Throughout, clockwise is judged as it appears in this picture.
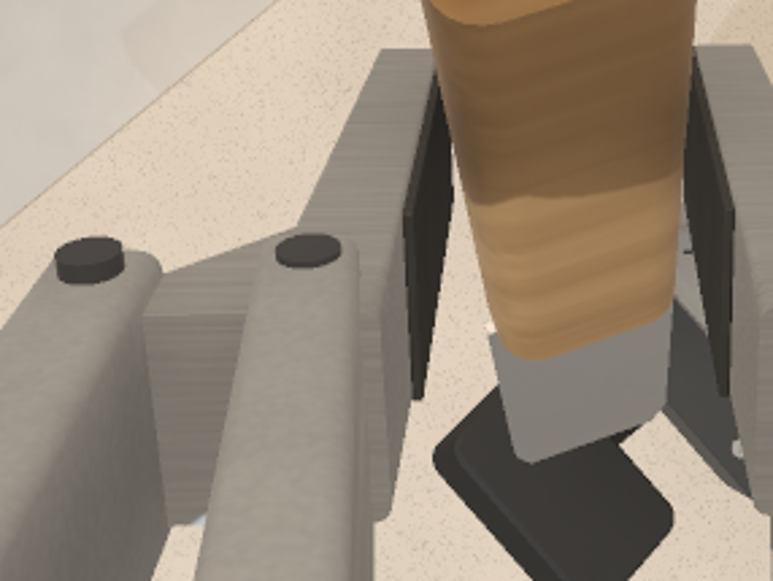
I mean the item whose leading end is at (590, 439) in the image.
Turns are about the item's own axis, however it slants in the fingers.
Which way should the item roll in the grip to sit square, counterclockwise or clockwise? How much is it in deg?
19 deg clockwise
